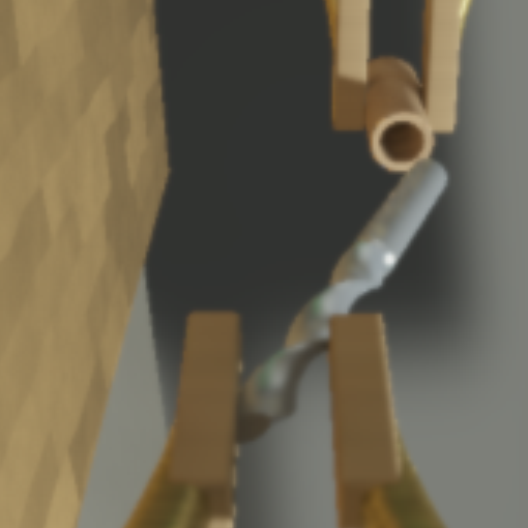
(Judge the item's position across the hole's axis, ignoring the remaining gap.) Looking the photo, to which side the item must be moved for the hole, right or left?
Left
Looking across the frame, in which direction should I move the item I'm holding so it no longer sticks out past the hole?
To the left.
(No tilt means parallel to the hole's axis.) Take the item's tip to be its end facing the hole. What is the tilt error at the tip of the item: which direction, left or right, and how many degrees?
Right, 20°
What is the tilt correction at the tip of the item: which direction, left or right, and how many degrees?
Left, 20°
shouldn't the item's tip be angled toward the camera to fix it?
yes
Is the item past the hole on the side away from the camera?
Yes
